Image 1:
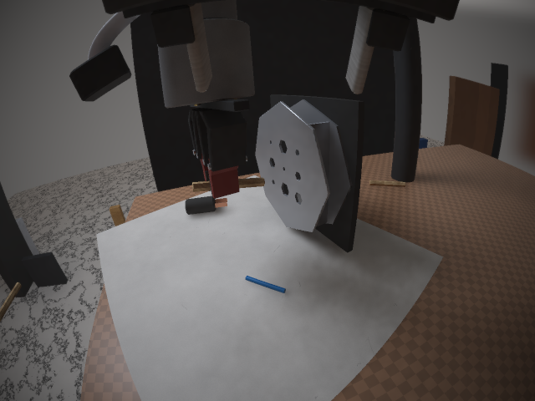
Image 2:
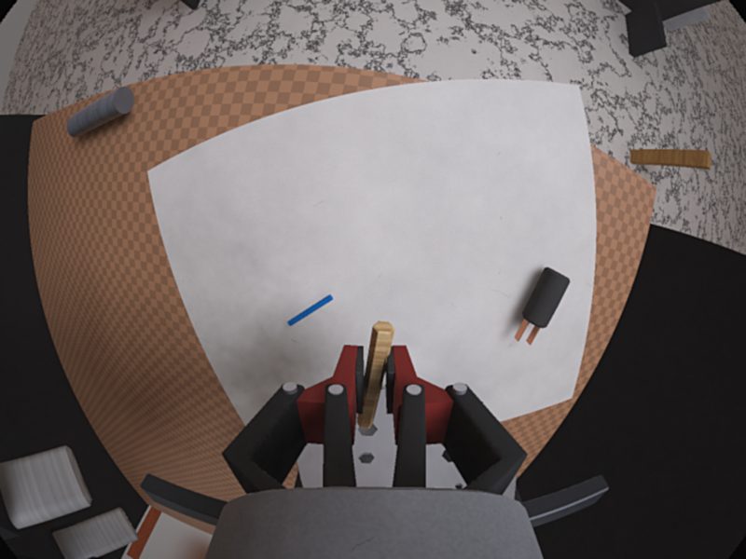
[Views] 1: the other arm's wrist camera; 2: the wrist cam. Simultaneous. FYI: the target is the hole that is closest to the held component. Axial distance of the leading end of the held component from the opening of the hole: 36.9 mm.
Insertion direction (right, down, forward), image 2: [0.00, 0.95, 0.32]
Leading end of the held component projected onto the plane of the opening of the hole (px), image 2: (365, 462)
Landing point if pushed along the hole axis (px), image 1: (297, 172)
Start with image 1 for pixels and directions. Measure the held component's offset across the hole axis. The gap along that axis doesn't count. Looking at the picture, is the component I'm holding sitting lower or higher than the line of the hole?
higher
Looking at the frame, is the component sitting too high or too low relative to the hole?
Too high
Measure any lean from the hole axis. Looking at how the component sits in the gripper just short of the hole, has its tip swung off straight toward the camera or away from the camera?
Its tip has swung 4° toward the camera.
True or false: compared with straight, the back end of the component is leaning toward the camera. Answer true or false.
false
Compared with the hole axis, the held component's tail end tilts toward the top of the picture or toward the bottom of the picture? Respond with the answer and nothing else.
Up
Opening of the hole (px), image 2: (366, 457)
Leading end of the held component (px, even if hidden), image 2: (364, 423)
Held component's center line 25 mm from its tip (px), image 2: (370, 393)
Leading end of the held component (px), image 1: (263, 181)
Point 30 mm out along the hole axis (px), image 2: (365, 426)
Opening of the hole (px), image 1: (297, 176)
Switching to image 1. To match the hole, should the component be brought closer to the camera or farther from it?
Farther
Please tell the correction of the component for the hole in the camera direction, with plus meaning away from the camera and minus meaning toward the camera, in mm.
+1.6 mm
